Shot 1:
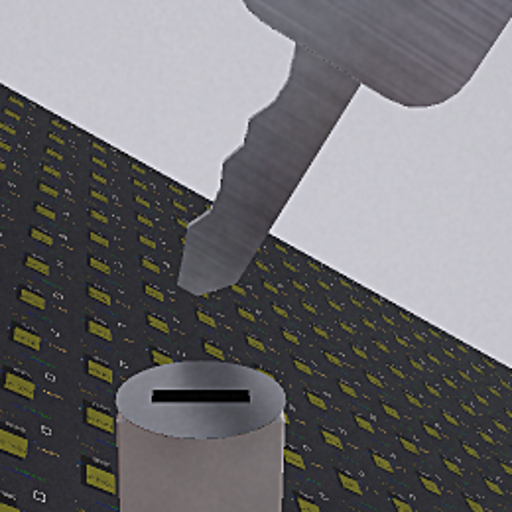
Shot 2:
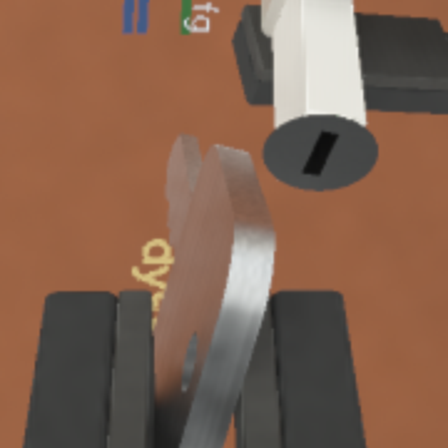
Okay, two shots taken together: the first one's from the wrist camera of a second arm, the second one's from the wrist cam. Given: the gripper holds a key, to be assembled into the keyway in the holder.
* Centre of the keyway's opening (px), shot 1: [200, 396]
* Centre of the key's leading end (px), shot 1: [187, 287]
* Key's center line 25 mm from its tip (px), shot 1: [330, 52]
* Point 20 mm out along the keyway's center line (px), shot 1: [200, 139]
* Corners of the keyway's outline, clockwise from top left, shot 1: [152, 390], [248, 390], [250, 402], [151, 402]
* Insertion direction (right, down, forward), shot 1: [0.00, 0.94, 0.33]
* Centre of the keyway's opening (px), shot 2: [320, 153]
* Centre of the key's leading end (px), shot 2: [178, 156]
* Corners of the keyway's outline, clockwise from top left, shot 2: [321, 130], [339, 133], [319, 176], [301, 172]
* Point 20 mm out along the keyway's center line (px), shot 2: [330, 308]
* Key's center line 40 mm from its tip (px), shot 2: [206, 347]
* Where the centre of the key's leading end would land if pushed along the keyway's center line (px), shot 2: [180, 134]
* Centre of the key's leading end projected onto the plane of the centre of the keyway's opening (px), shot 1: [187, 320]
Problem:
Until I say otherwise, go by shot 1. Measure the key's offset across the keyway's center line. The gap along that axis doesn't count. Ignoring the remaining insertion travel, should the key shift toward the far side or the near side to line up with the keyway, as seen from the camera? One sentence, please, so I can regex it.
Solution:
It should shift toward the near side.
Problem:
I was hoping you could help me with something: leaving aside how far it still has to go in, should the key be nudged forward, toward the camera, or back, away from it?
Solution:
forward
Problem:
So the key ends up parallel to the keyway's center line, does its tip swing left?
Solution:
No
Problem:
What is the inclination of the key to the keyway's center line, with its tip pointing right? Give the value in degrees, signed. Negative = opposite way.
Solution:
-30
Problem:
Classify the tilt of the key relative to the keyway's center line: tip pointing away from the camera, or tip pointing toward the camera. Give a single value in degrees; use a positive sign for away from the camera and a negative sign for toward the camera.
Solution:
0
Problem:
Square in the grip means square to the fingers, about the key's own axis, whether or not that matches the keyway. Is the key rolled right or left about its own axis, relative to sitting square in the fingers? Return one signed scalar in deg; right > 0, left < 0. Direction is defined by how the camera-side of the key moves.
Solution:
-16
